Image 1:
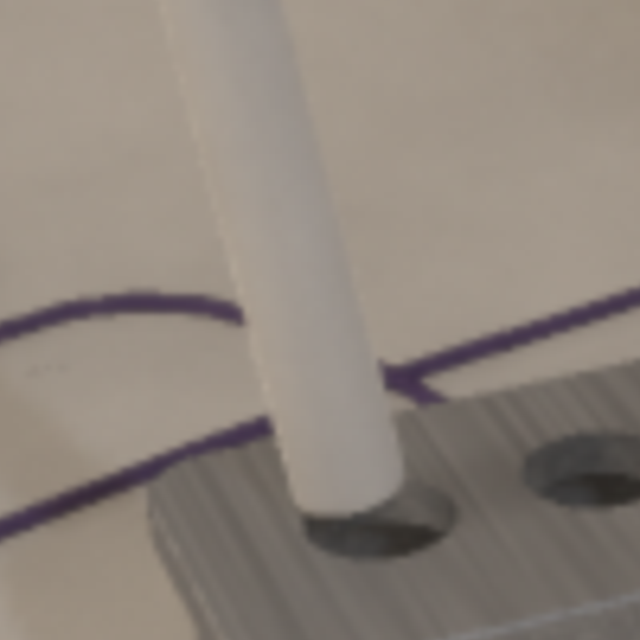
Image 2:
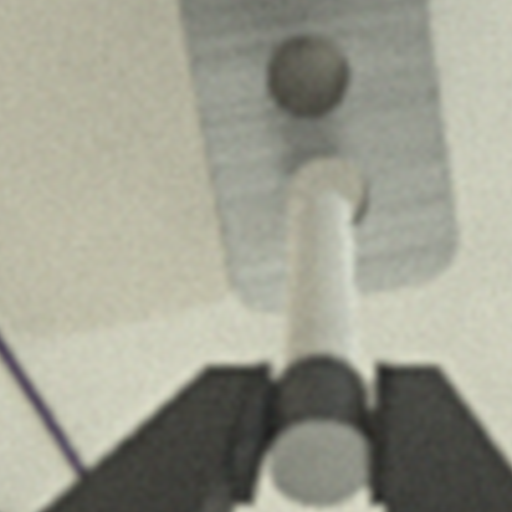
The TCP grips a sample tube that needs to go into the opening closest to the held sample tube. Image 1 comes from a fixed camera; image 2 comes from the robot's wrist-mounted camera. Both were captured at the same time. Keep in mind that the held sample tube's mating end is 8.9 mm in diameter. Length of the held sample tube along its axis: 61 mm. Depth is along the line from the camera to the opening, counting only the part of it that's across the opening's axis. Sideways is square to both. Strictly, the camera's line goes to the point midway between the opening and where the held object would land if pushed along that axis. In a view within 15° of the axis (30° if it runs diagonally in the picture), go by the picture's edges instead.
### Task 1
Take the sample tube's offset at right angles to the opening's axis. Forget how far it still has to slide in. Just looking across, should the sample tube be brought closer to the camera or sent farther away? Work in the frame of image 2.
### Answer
closer
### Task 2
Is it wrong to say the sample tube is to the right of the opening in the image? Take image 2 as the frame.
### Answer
Yes
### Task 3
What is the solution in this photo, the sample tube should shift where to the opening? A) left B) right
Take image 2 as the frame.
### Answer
B
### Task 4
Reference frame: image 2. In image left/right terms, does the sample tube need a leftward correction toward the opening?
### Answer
No
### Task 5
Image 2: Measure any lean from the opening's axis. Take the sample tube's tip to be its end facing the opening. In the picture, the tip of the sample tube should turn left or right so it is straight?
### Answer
left
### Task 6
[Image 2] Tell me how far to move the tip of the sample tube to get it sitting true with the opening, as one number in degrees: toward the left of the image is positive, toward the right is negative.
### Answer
10°
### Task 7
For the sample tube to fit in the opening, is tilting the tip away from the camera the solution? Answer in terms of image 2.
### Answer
Yes
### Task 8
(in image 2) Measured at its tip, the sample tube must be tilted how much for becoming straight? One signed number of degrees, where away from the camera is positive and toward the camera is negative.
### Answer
+5°
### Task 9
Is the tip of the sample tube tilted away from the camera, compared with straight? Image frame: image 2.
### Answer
No
